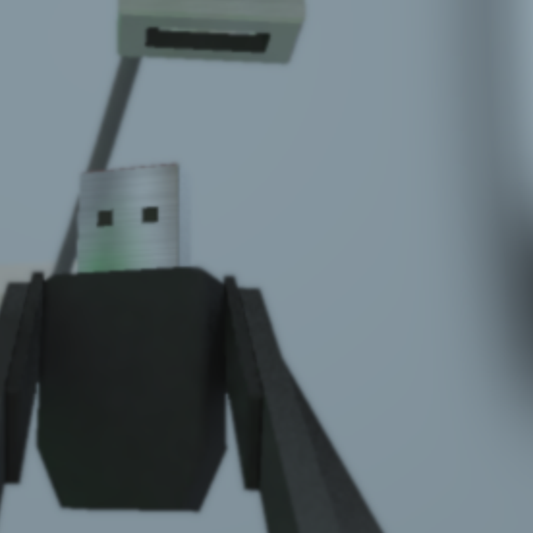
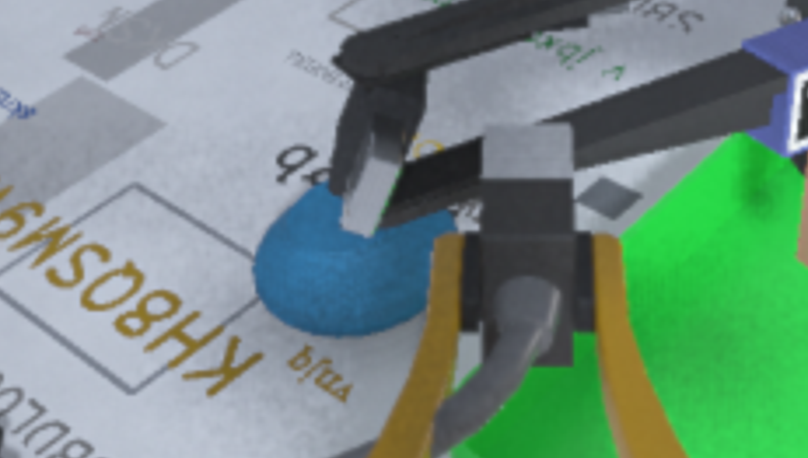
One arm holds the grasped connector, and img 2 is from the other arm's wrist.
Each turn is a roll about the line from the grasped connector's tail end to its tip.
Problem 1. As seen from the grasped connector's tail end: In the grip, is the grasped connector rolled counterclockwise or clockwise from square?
counterclockwise

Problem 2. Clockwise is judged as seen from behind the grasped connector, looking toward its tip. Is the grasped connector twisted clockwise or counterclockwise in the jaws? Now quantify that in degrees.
counterclockwise, 21.3°
